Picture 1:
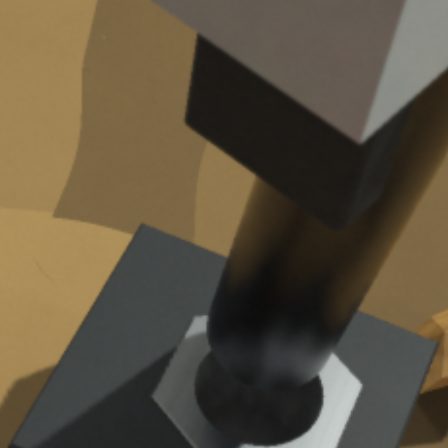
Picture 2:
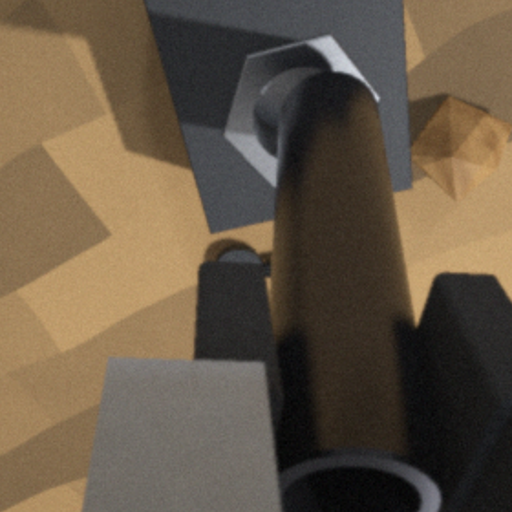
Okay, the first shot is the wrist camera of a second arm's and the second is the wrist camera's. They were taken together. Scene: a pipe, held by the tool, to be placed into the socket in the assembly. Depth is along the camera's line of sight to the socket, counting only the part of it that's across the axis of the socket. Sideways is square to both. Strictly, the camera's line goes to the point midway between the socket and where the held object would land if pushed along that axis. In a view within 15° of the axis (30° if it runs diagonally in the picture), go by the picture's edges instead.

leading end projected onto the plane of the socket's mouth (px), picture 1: x=261, y=362
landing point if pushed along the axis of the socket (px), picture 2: x=322, y=105
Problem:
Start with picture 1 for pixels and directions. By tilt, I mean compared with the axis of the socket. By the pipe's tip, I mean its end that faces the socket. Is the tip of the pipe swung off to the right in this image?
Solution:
No.
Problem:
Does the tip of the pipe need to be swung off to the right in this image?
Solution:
Yes.
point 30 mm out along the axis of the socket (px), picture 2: x=317, y=166
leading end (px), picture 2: x=328, y=120
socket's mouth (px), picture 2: x=300, y=117
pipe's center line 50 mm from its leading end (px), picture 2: x=335, y=249
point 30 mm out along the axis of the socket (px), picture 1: x=286, y=294
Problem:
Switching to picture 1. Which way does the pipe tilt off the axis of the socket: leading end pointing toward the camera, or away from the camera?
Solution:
away
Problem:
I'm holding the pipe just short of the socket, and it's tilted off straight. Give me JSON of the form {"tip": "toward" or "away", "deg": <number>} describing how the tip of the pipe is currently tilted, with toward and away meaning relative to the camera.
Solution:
{"tip": "away", "deg": 9}
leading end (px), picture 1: x=270, y=331
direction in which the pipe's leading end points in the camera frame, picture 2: [0.09, -0.73, 0.68]
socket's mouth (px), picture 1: x=259, y=389
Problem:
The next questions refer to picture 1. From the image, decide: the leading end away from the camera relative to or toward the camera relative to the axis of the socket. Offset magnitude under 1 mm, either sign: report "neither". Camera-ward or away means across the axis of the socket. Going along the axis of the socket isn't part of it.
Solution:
away
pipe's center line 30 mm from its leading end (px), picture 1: x=306, y=252
